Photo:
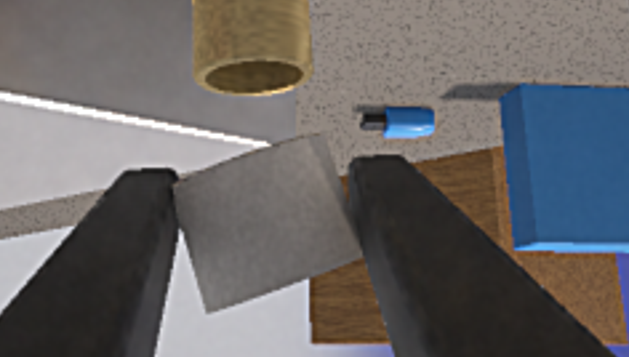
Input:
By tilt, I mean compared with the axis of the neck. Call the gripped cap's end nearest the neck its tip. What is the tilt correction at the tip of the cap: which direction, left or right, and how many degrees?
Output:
Right, 16°

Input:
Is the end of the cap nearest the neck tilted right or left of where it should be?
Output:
left

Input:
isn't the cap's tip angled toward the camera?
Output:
yes

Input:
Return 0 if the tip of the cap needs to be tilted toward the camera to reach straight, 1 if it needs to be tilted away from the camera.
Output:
1

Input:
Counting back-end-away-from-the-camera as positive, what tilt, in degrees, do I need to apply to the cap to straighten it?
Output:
-8 degrees

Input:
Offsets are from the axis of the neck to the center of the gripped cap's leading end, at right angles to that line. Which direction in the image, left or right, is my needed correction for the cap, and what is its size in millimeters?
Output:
Right, 1.2 mm

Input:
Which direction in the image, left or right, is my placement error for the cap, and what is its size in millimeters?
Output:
Left, 1.2 mm

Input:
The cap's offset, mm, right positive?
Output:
-1.2 mm
